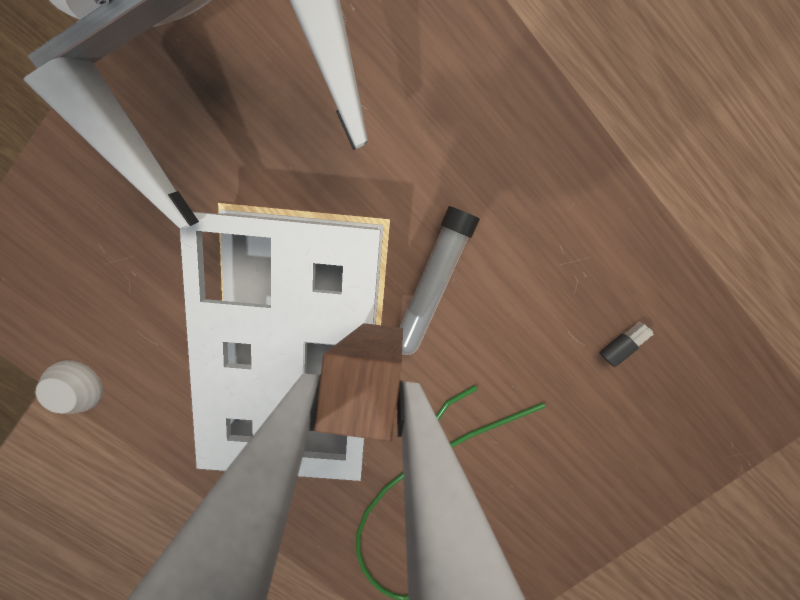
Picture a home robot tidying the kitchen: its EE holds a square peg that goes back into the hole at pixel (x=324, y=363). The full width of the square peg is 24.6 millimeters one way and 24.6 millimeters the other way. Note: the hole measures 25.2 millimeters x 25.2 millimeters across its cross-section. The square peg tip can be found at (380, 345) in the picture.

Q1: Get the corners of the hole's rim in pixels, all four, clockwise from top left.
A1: (304, 343), (344, 346), (342, 382), (303, 379)
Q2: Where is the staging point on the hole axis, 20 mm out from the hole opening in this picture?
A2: (317, 378)
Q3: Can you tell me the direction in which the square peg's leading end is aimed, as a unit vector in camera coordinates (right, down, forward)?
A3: [0.02, -0.02, 1.00]
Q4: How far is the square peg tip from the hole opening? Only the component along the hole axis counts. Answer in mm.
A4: 4.8 mm
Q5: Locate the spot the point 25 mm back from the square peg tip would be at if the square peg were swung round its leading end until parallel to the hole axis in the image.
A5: (378, 363)
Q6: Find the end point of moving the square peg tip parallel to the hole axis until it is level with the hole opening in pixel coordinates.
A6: (381, 342)
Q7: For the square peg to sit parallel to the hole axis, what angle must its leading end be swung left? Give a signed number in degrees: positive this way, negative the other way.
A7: 5
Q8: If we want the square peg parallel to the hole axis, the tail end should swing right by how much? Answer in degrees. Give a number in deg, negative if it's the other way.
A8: 5
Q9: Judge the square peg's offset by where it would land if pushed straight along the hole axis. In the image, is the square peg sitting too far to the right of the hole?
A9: Yes
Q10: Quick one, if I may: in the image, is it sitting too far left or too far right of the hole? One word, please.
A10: right
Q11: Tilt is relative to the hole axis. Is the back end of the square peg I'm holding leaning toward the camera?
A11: Yes.
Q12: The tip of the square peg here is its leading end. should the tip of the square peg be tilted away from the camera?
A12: no
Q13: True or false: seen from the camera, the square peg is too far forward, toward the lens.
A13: True
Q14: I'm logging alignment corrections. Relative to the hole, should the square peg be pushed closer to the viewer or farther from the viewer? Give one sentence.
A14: It should be pushed farther from the viewer.
